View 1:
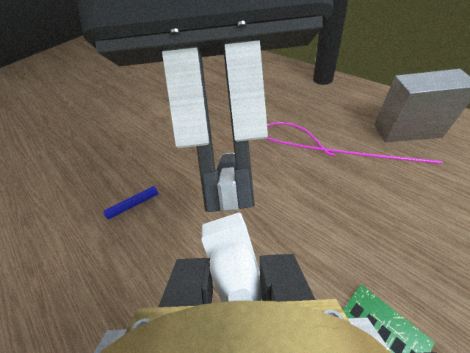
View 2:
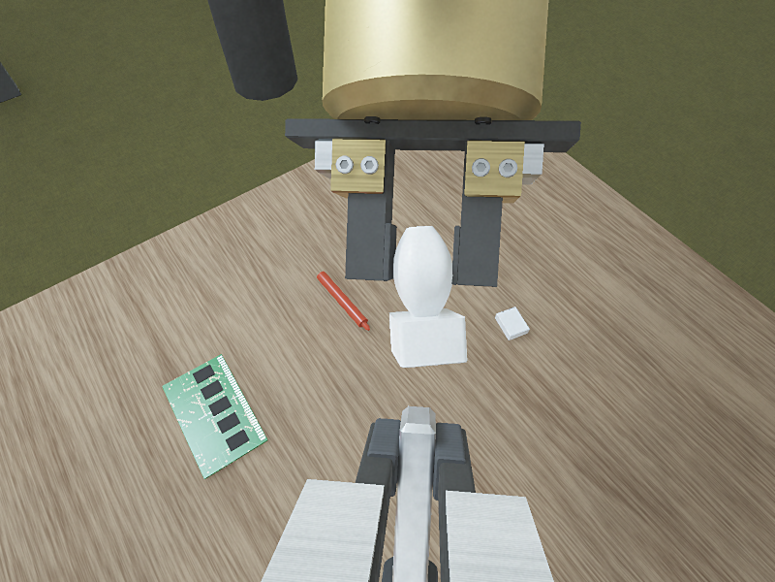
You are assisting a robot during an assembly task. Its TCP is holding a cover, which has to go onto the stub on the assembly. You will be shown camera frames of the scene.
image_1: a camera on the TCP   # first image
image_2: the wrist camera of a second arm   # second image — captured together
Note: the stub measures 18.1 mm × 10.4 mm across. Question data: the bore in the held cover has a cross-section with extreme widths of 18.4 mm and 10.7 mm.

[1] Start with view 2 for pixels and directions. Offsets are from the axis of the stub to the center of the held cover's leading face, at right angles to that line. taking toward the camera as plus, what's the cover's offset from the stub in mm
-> -20.5 mm

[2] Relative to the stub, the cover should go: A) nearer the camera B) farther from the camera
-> A

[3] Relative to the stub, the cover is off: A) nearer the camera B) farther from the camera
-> B

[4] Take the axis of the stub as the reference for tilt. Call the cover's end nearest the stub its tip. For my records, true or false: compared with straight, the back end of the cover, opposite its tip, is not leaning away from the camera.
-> False

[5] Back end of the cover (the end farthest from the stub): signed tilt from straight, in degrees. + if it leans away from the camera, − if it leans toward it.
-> 2°

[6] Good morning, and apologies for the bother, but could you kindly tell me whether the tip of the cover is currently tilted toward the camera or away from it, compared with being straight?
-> Toward

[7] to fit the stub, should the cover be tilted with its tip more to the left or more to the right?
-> left

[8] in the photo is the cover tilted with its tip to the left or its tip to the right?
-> right

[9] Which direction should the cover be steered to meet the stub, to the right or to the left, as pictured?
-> It should be steered to the left.

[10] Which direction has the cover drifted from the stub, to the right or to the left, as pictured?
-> It has drifted to the right.

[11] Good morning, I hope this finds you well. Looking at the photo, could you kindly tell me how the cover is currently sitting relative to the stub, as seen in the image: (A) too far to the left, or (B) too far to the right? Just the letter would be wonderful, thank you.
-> B
